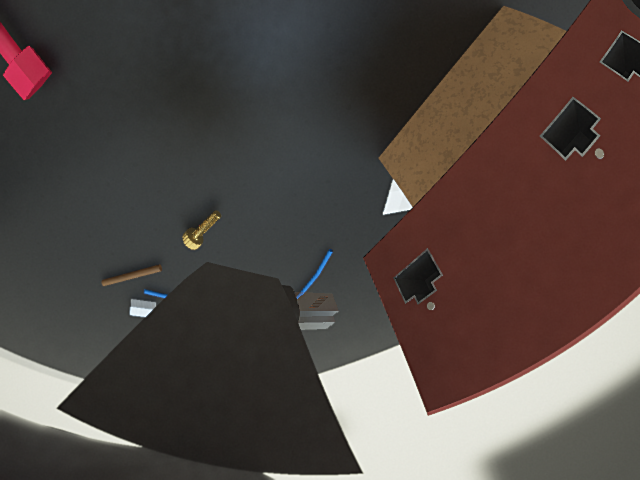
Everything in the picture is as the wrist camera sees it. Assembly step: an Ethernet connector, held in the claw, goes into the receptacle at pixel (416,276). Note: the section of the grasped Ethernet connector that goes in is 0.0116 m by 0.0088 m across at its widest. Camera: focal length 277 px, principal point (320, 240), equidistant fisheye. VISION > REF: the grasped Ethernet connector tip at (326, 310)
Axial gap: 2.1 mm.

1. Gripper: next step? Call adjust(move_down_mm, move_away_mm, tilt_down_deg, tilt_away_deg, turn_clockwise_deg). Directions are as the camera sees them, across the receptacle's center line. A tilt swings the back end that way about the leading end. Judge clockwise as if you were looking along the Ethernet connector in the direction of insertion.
adjust(-10.3, -34.5, 0, 0, 2)
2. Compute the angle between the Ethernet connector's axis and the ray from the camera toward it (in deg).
53
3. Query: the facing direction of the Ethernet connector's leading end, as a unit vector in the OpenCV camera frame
[0.81, 0.15, 0.57]
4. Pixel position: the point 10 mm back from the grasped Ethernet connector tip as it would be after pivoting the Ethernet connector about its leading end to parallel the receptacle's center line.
(301, 310)
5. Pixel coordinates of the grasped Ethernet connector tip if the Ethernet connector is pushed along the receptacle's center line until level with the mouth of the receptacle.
(331, 310)
